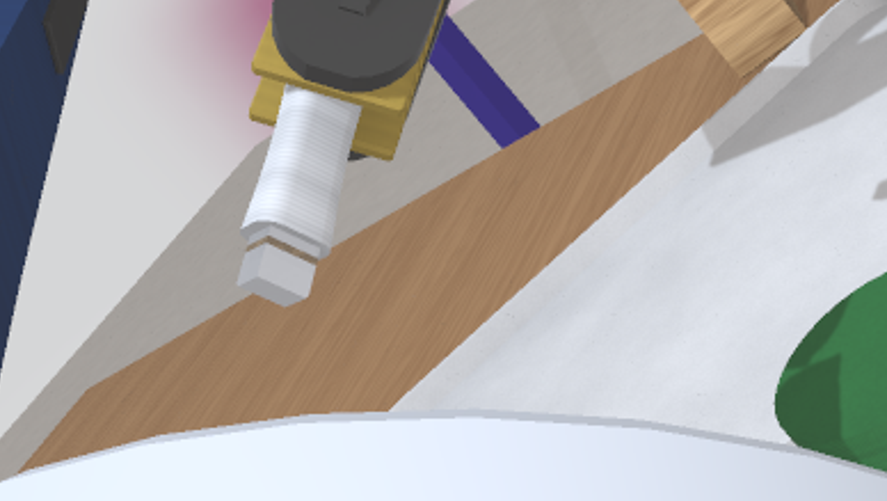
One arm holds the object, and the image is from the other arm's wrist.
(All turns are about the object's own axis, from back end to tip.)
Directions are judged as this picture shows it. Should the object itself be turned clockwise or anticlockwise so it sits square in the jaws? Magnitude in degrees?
Anticlockwise, 29 degrees

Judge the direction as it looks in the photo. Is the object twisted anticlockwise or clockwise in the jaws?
Clockwise

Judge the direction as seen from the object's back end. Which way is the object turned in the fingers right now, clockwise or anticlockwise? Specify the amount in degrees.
Anticlockwise, 29 degrees
